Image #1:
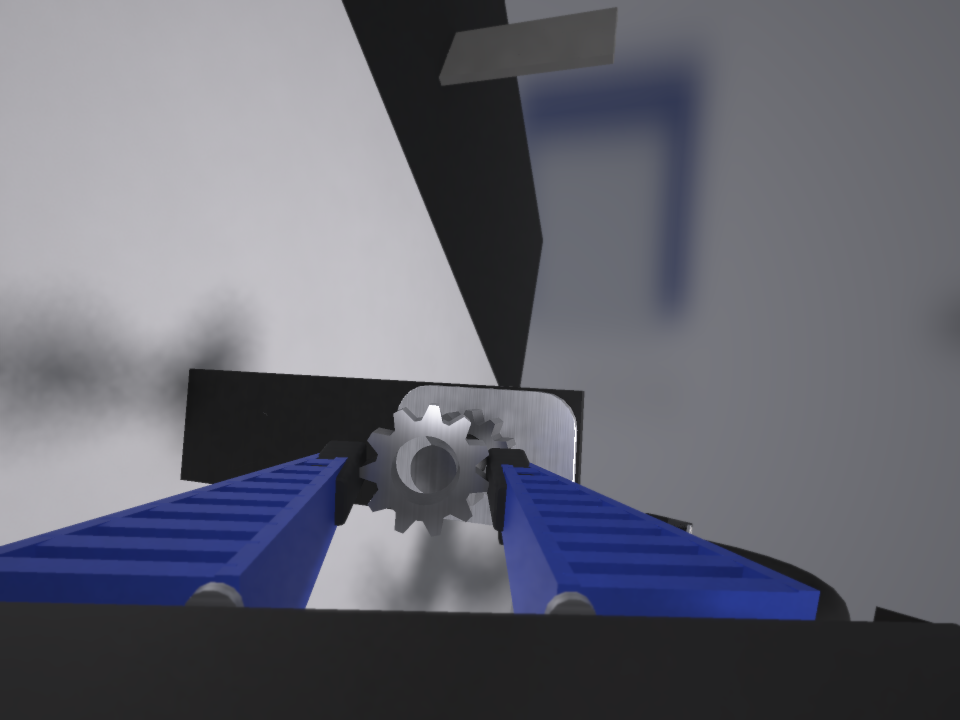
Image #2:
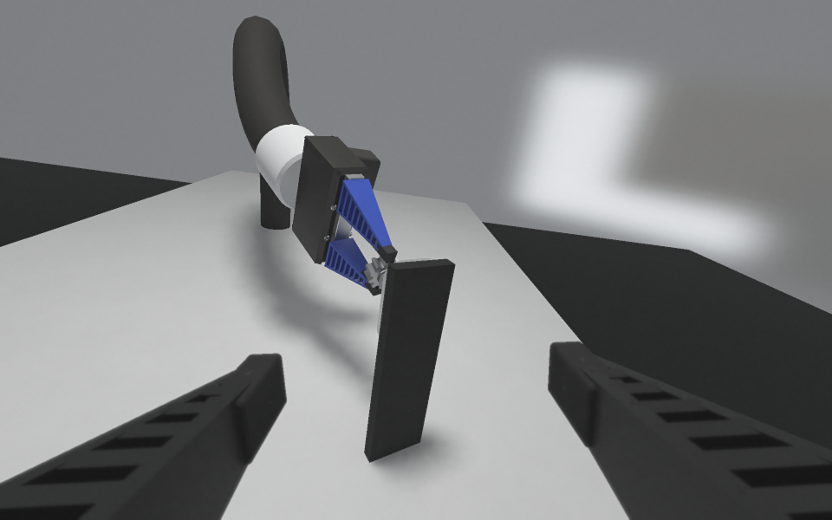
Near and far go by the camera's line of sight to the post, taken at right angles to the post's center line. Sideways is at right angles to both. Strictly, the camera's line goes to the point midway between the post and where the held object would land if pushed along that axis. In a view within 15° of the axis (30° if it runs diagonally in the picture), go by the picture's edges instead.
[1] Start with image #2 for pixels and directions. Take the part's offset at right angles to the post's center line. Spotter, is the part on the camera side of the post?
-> No
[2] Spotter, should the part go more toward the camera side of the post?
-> Yes
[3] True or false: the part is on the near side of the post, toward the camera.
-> False
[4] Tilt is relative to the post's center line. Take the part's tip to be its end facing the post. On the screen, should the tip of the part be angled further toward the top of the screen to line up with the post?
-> Yes
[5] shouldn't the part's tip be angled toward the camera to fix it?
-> yes
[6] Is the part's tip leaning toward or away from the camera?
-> It's leaning away from the camera.
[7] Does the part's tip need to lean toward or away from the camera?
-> It needs to lean toward the camera.
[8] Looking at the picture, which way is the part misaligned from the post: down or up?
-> Up
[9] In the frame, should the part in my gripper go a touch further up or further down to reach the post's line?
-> down
